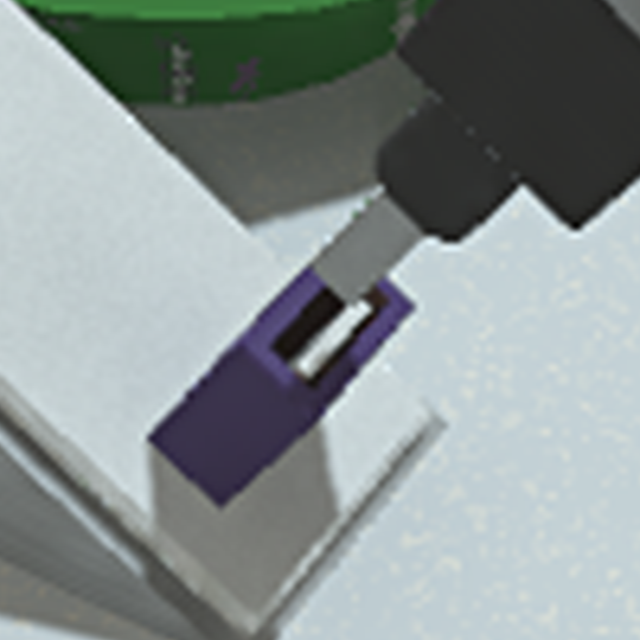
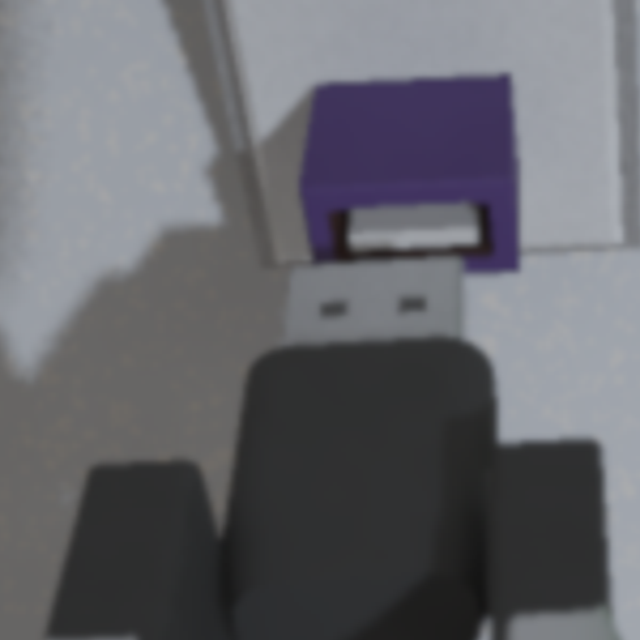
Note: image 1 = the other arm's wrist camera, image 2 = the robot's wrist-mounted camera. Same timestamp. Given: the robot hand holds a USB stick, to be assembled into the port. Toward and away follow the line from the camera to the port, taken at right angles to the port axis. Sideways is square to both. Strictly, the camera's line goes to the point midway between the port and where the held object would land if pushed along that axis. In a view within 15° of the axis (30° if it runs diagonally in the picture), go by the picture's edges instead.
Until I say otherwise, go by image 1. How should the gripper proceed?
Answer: Shift the USB stick 2.4 mm toward the bottom of the picture and 1.6 mm away from the viewer. Then guide it straight in.
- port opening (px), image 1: [331, 323]
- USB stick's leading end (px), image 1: [367, 242]
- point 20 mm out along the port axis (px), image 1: [469, 190]
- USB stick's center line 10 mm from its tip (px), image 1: [440, 170]
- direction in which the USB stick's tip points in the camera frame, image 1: [-0.44, 0.33, 0.84]
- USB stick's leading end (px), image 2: [380, 287]
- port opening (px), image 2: [411, 234]
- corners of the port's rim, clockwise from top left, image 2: [325, 210], [489, 202], [495, 257], [335, 265]
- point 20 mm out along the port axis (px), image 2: [400, 394]
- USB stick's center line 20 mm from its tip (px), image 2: [369, 468]
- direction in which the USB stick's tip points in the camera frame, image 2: [-0.08, -0.70, 0.71]
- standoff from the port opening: 10.7 mm
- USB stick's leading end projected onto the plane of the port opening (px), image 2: [388, 206]
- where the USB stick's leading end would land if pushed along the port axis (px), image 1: [298, 311]
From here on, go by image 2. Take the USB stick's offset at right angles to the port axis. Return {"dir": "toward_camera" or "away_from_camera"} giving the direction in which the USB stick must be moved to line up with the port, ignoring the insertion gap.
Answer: {"dir": "away_from_camera"}
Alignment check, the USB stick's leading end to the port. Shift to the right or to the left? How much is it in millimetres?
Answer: 1.9 mm right
